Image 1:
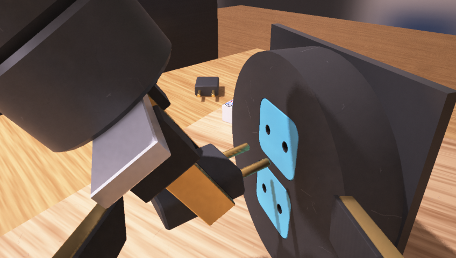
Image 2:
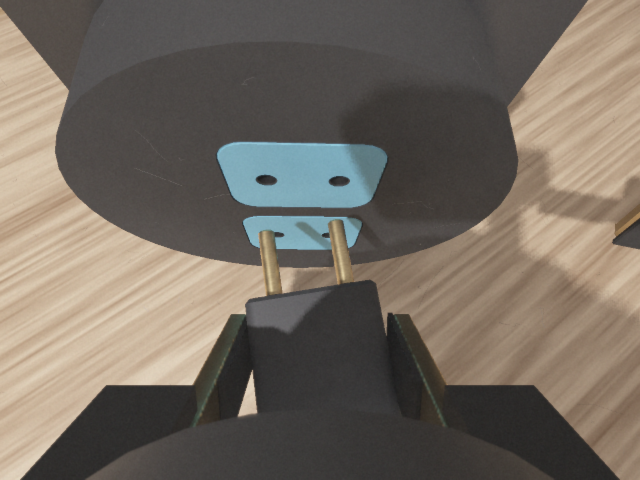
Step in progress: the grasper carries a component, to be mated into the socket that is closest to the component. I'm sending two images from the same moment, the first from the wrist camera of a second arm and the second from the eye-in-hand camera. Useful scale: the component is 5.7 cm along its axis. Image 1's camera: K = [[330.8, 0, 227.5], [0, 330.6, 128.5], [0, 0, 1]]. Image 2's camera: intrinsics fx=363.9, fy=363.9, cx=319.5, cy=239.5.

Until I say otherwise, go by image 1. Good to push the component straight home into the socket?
No. Tilt the component's back end 11° up in the image and 3° farther from the camera, pivoting on its tip. Turn it 3° clockwise, as seen from its back end. Shift the component 6.1 mm up in the image and 4.7 mm closer to the camera. Then guide it straight in.
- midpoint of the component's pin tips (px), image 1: [257, 153]
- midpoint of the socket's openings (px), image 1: [275, 137]
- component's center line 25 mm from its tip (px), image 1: [214, 172]
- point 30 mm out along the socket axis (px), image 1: [220, 148]
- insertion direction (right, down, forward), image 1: [0.94, -0.16, 0.30]
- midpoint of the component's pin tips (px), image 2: [300, 226]
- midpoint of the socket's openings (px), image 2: [303, 180]
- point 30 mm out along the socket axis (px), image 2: [301, 294]
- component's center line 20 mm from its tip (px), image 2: [311, 299]
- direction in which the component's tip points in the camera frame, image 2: [-0.16, -0.96, 0.22]
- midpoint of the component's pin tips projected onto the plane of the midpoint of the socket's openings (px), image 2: [301, 194]
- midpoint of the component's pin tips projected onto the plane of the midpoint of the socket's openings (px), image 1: [274, 150]
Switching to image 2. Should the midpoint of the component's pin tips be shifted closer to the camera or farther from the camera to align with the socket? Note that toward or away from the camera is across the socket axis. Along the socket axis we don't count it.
closer
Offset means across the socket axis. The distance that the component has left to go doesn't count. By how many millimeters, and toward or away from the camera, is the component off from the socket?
7.7 mm away from the camera.
